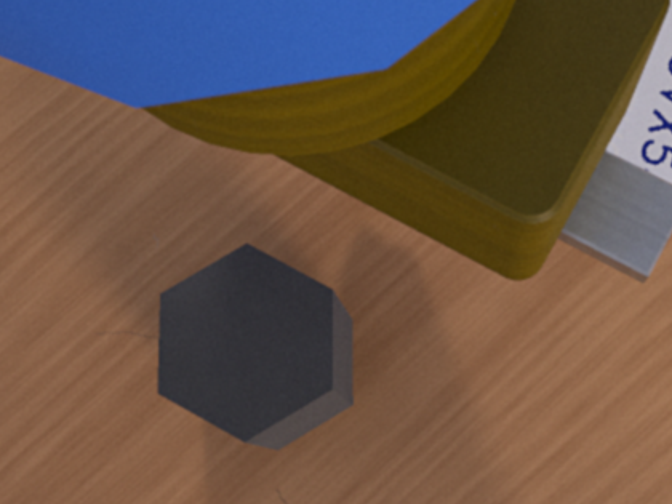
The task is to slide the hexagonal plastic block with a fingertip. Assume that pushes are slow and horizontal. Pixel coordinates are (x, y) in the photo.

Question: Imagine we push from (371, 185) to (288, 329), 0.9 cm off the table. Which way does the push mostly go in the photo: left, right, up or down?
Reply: down

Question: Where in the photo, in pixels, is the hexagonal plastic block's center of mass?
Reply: (263, 353)

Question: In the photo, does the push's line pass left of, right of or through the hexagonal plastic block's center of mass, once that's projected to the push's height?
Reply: Through it

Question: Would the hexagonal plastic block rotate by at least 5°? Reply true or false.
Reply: false
